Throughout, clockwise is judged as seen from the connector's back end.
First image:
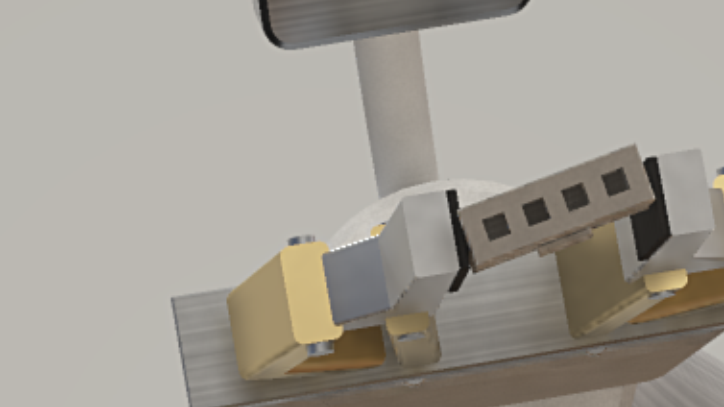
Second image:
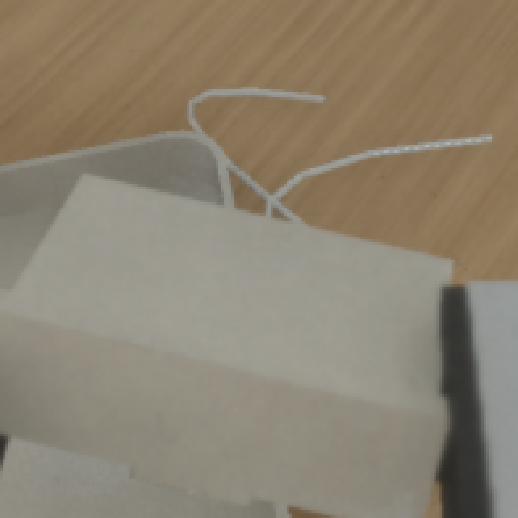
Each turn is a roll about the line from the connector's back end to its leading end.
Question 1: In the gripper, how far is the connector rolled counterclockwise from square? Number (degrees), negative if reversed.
-11

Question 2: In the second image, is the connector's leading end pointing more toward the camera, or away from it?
away
